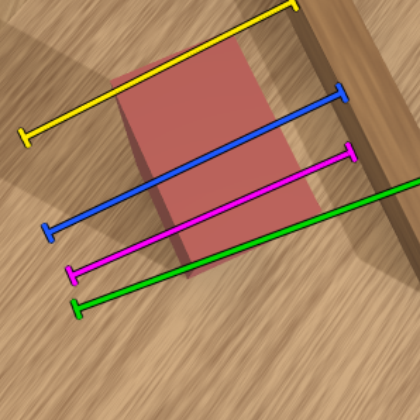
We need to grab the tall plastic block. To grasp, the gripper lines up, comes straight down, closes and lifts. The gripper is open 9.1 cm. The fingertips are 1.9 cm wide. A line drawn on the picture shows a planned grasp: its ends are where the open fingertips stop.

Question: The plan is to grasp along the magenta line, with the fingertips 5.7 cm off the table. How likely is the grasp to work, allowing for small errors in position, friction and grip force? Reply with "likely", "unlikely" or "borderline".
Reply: likely
